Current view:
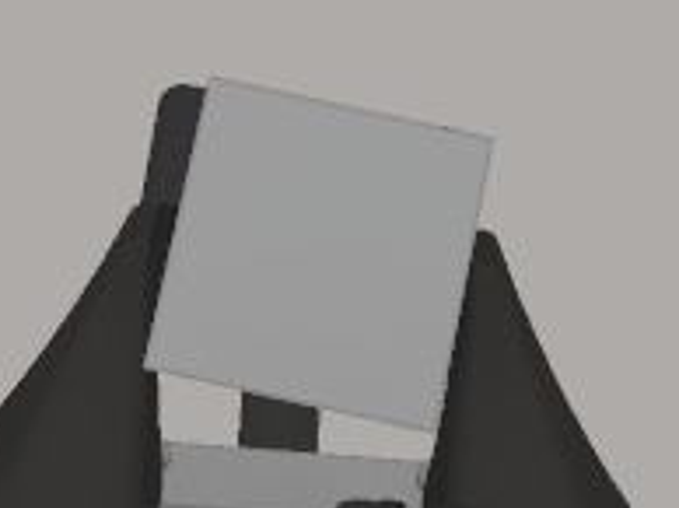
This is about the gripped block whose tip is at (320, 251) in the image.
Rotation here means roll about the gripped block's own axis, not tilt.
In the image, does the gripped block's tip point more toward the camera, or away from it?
Toward

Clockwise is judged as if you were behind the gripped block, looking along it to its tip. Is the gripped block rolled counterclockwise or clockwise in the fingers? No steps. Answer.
Counterclockwise
